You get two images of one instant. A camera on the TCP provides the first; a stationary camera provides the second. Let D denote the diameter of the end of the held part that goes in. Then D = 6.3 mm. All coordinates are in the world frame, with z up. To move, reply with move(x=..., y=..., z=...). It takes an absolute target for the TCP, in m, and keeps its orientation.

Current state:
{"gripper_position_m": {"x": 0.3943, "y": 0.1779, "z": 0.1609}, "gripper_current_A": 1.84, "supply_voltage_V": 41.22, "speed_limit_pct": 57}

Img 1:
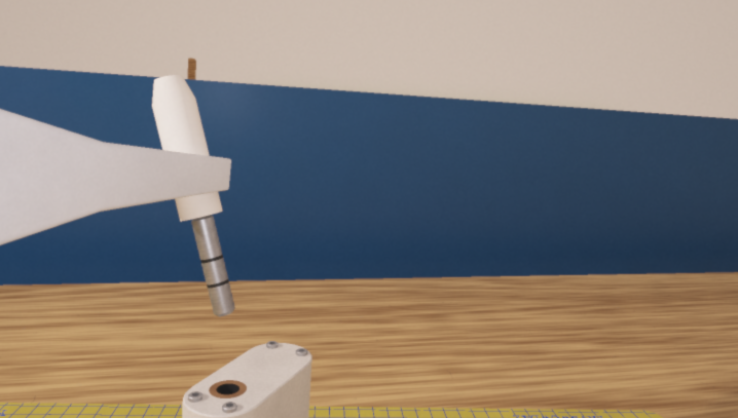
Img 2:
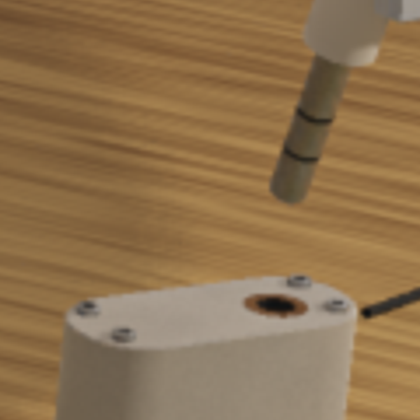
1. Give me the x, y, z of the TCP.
{"x": 0.3943, "y": 0.1779, "z": 0.1609}

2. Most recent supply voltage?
41.22 V
